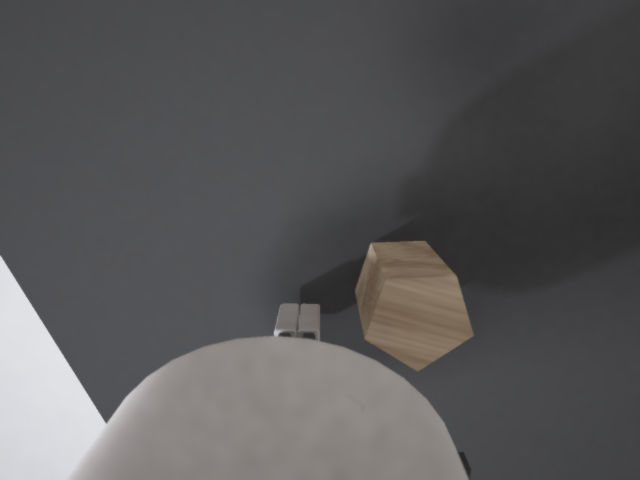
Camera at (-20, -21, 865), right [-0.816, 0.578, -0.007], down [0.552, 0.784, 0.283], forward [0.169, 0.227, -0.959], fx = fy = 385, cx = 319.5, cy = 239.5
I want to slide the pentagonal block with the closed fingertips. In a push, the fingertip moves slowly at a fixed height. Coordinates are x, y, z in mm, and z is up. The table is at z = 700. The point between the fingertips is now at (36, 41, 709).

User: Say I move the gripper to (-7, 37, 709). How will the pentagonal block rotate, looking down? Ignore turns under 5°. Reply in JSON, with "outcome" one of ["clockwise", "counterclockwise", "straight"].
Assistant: {"outcome": "clockwise"}

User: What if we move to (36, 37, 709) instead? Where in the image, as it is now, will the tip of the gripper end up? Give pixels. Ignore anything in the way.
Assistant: (295, 311)

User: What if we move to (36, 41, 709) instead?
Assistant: (299, 316)
